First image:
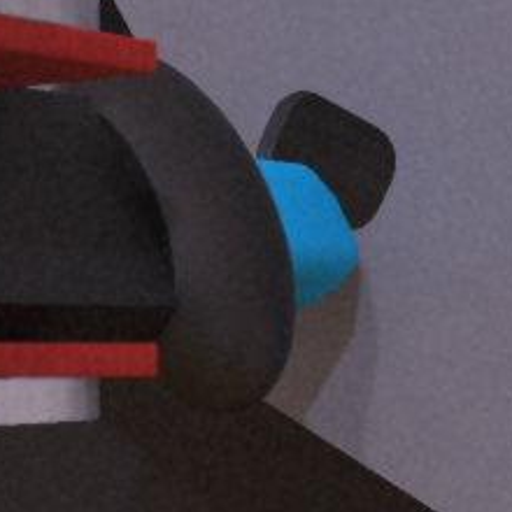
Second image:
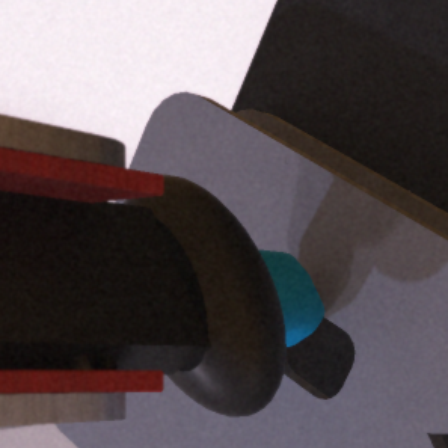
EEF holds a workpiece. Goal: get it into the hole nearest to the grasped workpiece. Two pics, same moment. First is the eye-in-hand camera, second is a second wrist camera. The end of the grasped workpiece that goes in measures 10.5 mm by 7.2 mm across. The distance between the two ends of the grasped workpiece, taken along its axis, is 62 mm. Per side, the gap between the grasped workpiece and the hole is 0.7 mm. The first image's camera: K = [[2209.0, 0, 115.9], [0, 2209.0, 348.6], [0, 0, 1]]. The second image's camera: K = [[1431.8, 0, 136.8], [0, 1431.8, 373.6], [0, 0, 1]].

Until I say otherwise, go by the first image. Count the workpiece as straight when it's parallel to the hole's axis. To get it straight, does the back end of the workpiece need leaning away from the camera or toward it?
Toward the camera

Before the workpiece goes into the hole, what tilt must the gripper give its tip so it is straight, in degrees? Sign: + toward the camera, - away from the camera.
-6°

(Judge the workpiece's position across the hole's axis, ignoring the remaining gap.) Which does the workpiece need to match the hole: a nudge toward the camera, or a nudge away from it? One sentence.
It needs a nudge away from the camera.

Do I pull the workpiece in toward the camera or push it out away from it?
Push it out away from the camera, 1 mm.

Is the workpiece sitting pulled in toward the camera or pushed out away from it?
Pulled in toward the camera, 1 mm.

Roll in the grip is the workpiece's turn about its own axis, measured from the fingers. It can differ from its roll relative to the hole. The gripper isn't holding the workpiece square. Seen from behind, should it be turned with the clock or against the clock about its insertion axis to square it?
It should be turned with the clock.

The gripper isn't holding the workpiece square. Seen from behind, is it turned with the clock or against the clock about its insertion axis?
It's turned against the clock.

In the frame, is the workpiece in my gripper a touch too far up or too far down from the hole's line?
down

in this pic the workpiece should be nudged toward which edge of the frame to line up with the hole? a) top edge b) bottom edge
a

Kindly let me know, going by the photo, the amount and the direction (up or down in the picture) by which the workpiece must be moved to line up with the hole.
Up, 6 mm

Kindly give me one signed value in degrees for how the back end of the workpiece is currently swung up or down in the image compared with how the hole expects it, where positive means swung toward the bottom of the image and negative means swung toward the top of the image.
-2°

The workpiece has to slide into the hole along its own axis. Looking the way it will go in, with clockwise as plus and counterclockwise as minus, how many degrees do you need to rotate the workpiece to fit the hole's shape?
-32°

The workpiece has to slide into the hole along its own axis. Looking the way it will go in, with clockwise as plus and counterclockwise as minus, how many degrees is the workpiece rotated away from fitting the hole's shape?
+32°

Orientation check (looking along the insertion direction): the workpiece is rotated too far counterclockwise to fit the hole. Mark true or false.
False
